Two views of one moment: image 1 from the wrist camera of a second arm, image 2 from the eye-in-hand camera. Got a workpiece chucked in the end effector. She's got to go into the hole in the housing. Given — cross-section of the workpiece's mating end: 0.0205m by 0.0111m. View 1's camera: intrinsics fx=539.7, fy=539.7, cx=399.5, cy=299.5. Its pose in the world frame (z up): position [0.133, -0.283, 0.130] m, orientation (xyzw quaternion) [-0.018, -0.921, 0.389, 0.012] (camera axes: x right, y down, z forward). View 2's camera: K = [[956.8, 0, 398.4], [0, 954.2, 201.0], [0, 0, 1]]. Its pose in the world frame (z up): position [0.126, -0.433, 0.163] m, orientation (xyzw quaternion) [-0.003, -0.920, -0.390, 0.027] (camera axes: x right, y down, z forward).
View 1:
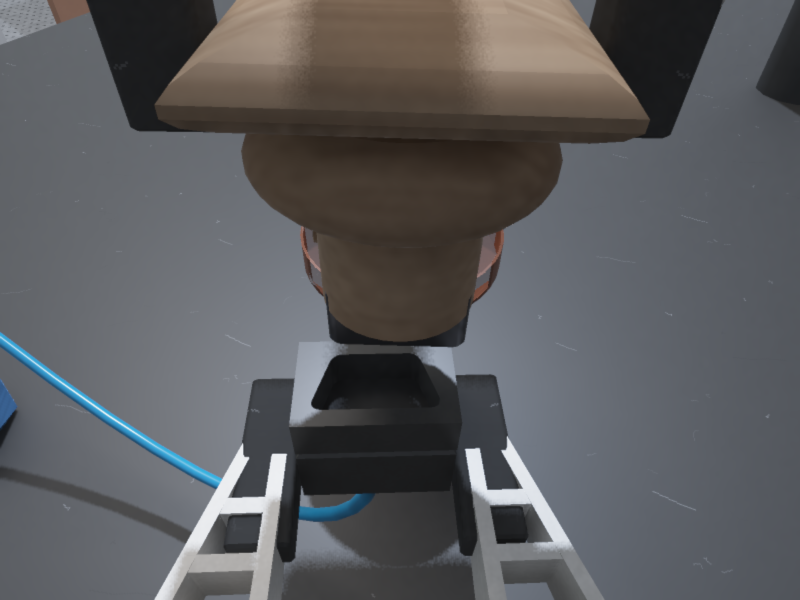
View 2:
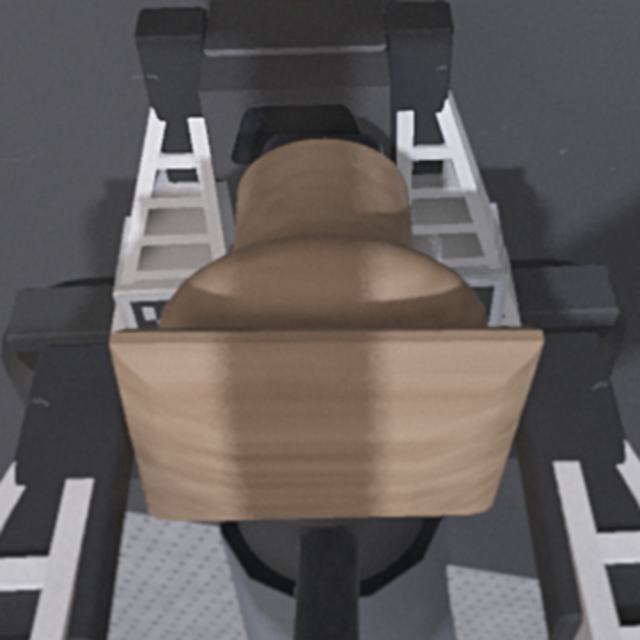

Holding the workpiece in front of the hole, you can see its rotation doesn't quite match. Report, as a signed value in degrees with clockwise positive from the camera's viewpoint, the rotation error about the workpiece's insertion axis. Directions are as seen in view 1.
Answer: +4 degrees

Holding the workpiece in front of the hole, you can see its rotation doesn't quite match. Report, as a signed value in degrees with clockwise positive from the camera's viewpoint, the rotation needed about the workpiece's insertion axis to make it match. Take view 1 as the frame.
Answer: -4 degrees

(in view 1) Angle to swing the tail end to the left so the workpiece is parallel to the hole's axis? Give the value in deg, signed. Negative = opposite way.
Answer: 0

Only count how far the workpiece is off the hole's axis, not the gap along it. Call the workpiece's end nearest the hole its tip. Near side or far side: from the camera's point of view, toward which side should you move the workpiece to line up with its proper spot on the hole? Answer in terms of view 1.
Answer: Near side

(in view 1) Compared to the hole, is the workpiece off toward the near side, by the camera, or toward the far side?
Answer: Toward the far side, 4 mm.

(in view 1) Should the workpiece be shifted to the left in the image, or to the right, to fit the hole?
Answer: It should be shifted to the left.

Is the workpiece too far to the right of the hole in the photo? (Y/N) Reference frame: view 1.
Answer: Y
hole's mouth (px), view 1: (375, 379)
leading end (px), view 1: (397, 320)
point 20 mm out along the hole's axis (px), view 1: (374, 292)
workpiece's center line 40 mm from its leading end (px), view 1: (404, 61)
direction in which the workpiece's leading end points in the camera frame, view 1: [-0.02, 0.72, 0.70]
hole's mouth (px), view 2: (298, 134)
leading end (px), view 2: (323, 162)
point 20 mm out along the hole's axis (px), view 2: (297, 235)
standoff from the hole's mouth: 0.010 m
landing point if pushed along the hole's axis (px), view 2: (322, 114)
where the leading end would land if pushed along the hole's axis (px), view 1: (396, 361)
